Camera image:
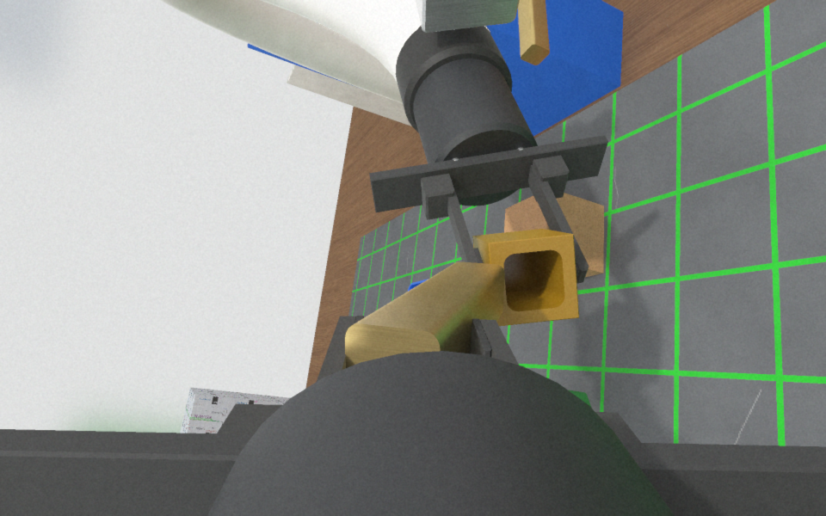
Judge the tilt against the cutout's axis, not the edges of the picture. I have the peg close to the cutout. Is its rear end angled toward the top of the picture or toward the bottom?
Bottom

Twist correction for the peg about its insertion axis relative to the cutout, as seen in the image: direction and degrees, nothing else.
counterclockwise 7.6°

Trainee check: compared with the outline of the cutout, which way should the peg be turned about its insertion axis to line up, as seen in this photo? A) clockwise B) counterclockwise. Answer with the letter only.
B

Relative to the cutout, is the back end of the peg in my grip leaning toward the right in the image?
No

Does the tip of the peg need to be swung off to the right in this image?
No.

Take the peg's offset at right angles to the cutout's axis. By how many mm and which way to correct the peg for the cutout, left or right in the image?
24.9 mm right

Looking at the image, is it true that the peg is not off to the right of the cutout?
Yes

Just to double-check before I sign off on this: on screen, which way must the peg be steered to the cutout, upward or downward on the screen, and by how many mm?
Upward, 2.8 mm
